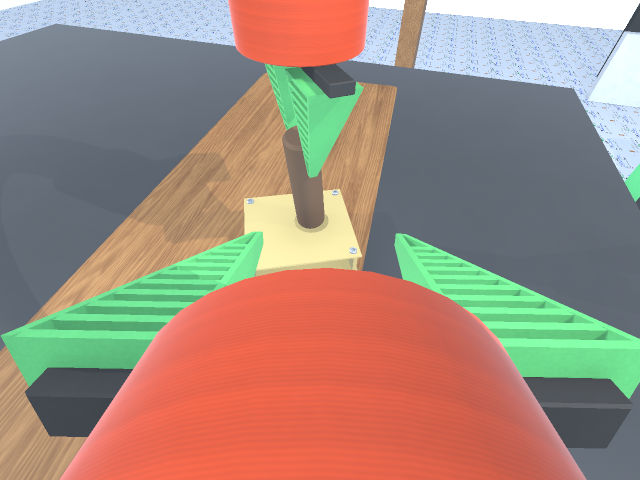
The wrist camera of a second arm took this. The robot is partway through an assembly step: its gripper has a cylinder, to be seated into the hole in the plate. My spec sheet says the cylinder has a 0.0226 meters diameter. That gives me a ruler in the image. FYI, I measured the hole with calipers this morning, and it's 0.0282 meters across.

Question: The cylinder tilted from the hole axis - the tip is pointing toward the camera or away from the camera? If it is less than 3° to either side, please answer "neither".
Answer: away
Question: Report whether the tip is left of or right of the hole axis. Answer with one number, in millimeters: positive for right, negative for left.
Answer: -0.4
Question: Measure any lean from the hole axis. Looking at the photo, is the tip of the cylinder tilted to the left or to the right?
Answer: To the right.
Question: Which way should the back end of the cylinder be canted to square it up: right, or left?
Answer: It should be canted right.
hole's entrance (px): [311, 220]
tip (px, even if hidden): [311, 218]
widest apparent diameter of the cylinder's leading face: 23 px
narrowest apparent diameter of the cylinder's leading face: 18 px
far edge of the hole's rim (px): [311, 209]
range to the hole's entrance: 27.3 cm
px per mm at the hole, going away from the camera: 0.8
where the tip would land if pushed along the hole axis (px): [311, 220]
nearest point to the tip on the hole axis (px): [311, 218]
